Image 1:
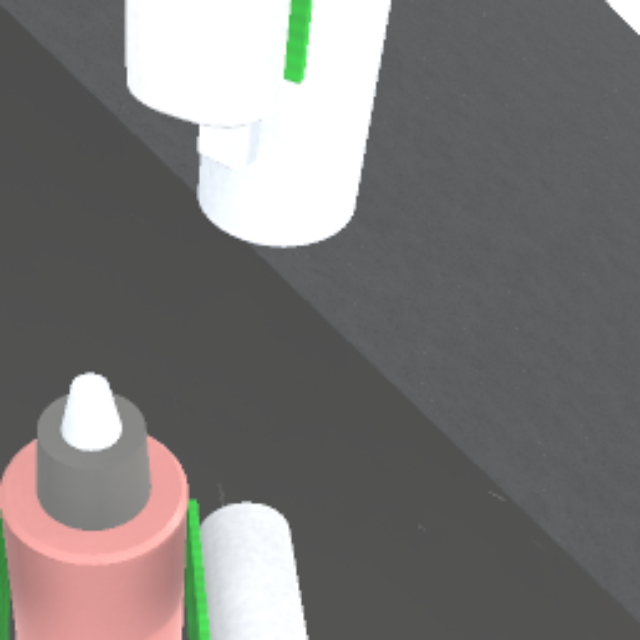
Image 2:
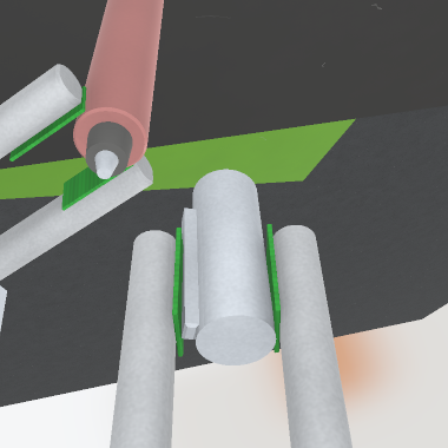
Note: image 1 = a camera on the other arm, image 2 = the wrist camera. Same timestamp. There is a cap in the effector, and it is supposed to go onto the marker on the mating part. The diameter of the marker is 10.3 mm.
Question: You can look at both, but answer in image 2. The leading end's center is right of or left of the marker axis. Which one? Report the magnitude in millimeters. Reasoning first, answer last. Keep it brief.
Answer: Leading end at [225, 194], marker at [104, 173]
Gap along the axis ≈ 3.0 mm
Pushed straight on, it lands at [224, 185]
Its miss has a component of 121.2 px right
Scale that way ≈ 4.61 px/mm
Offset = 121.2 / 4.61 = 26.3 mm
So: 26.3 mm right
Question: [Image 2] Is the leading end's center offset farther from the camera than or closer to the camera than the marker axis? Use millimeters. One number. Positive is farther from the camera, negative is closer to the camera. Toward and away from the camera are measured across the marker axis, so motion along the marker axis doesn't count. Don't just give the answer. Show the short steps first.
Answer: Image 2: leading end at [225, 194], marker at [104, 173]
Image 1: leading end at [276, 199], marker at [89, 386]
Let g be the gap along the axis, d the offset away from image 2's camera, and s the offset to the right in image 2
s ≈ 26.3 mm
In image 2 it looks -0.8 mm out along the axis: 0.61 g + 0.78 d - 0.12 s = -0.8
In image 1 it looks 16.0 mm out along the axis: 0.71 g - 0.45 d + 0.54 s = 16.0
Solving: g = 3.0 mm, d = 0.7 mm
So: 0.7
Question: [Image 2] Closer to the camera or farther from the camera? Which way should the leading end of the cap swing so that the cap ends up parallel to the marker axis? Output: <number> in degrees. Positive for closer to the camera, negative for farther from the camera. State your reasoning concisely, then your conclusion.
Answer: If it were straight, the cap would be seen about 39° from end-on
It's seen about 39° from end-on
Its rear end leans 39 - 39 = 0°
So: 0
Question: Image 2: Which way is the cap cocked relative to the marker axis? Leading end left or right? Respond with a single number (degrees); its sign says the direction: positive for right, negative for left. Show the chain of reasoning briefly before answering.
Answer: Leading end at [225, 194]
30 mm back along its center line: [232, 297]
If it were straight, that would be at [228, 296]
The difference has a component of 4.7 px right
At about 5.37 px/mm, that's 4.7 / 5.37 = 0.9 mm
Its rear end leans asin(0.9 / 30) = 2° that way, so its leading end points left
So: -2
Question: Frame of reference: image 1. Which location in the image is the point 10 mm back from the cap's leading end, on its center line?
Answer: [288, 99]
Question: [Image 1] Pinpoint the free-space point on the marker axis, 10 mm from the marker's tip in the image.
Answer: [86, 292]
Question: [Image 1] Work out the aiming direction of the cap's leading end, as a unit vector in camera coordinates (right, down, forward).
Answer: [-0.03, 0.61, 0.79]
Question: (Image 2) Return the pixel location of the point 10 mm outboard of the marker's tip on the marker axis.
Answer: [98, 202]
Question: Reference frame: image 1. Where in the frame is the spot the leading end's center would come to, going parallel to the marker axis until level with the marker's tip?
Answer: [273, 227]
